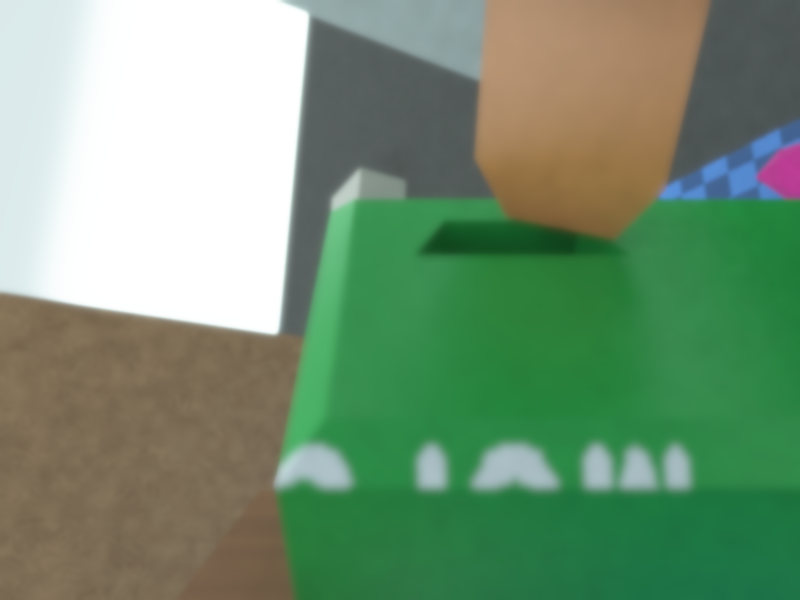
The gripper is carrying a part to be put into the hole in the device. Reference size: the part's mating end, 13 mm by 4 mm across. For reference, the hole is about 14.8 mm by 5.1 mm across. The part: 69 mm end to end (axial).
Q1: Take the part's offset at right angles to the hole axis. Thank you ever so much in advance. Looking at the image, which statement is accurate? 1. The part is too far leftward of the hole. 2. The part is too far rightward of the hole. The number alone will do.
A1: 2
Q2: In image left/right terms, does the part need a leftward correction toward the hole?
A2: Yes
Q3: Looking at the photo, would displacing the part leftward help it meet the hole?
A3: Yes
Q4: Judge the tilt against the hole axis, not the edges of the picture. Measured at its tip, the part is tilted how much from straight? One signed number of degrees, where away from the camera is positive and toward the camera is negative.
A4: -3°
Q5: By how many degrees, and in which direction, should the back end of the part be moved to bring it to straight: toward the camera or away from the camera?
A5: 3°, toward the camera
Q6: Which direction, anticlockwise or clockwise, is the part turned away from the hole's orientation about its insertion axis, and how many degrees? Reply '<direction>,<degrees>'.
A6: clockwise,28
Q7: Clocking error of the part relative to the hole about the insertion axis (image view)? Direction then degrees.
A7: CW 28 deg
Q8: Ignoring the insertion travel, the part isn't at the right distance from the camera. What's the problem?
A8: It's too far from the camera.
